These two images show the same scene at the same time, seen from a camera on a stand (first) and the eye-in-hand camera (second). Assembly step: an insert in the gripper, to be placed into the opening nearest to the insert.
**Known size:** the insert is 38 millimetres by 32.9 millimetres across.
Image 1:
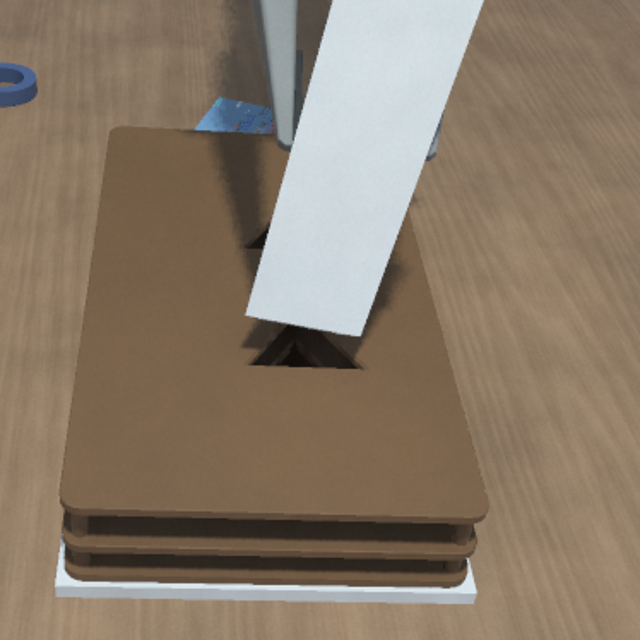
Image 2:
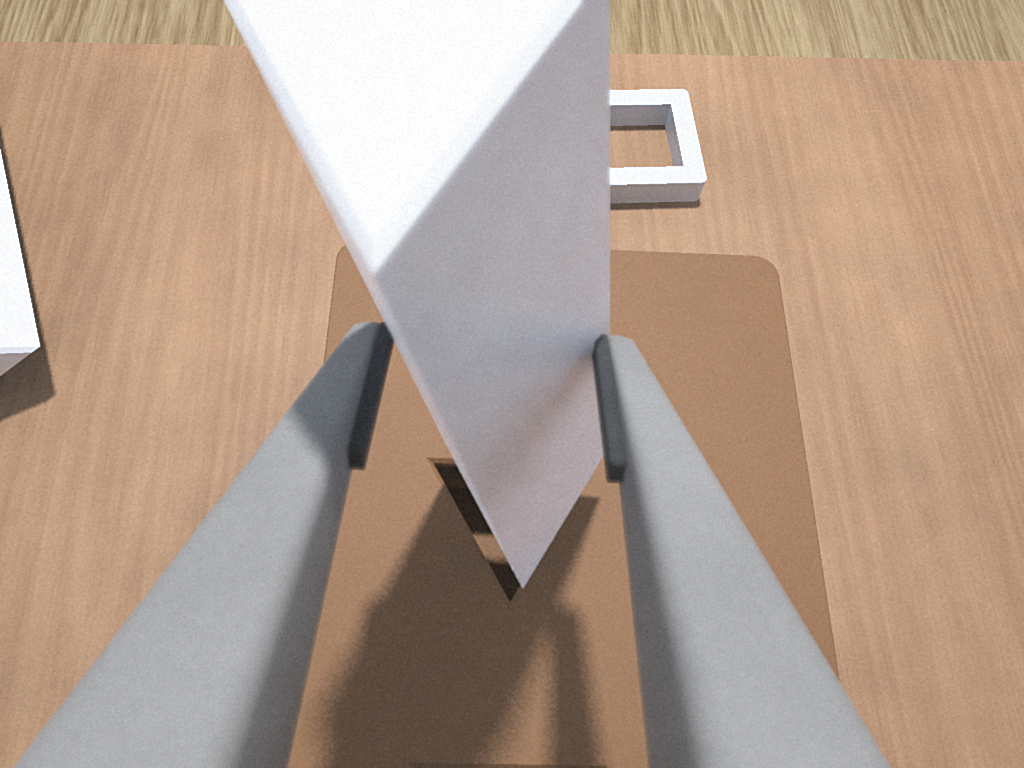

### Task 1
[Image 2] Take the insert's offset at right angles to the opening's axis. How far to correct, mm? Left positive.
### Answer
2.7 mm
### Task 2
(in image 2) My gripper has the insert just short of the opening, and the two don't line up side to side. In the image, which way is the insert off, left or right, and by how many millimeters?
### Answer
Right, 2.7 mm
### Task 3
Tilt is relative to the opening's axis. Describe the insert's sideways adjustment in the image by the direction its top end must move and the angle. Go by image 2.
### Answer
Right, 9°
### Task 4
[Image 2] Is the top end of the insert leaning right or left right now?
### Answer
Left
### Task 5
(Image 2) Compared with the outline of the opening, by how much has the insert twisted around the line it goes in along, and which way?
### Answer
Clockwise, 2°.
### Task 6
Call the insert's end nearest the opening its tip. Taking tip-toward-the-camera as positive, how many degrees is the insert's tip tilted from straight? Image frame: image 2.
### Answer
-3 degrees
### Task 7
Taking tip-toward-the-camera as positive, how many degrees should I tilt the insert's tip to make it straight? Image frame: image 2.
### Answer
3 degrees
